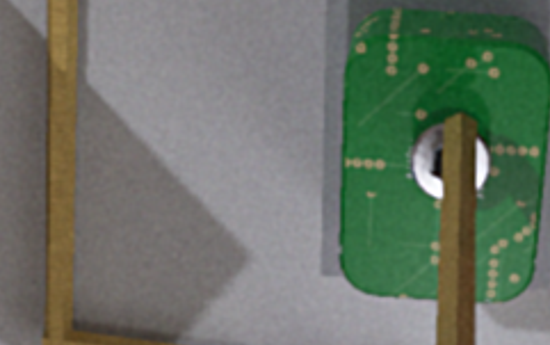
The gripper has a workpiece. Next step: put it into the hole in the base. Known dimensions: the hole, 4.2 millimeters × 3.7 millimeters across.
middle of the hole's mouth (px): [450, 163]
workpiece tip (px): [460, 128]
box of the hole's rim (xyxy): [433, 146, 468, 181]
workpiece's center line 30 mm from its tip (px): [456, 295]
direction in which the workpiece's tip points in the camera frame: [0.03, -0.68, 0.73]
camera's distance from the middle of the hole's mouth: 16.5 cm
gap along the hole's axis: 0.0019 m
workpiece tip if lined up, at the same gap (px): [450, 170]
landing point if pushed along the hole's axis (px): [460, 122]

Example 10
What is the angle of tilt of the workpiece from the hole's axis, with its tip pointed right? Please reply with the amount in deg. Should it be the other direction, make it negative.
0

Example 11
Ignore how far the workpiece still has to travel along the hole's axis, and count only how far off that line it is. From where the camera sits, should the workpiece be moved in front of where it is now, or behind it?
behind

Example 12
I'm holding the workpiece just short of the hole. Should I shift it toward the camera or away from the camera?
I should shift it away from the camera.

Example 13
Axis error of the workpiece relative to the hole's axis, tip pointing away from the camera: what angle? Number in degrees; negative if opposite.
-11

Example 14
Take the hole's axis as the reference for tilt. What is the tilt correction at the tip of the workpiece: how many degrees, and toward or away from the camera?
11° away from the camera
